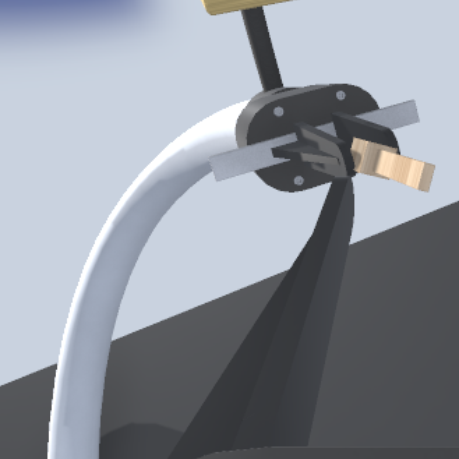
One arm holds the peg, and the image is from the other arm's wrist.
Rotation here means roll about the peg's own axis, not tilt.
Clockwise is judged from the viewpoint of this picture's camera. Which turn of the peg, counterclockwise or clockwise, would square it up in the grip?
counterclockwise
